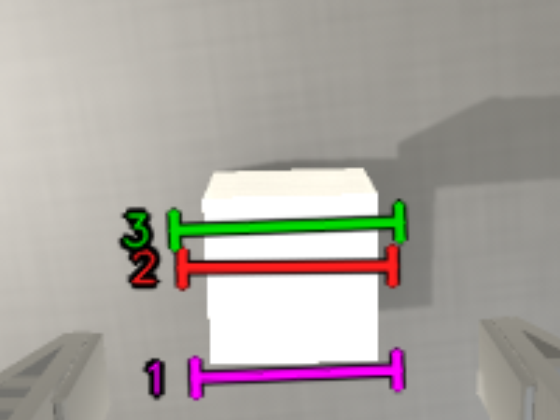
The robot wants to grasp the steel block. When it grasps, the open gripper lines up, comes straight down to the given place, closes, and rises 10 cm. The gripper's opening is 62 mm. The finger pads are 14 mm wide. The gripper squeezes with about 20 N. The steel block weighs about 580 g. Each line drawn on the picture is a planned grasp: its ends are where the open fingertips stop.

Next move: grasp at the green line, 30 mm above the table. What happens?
It's held firmly, and lifts cleanly.
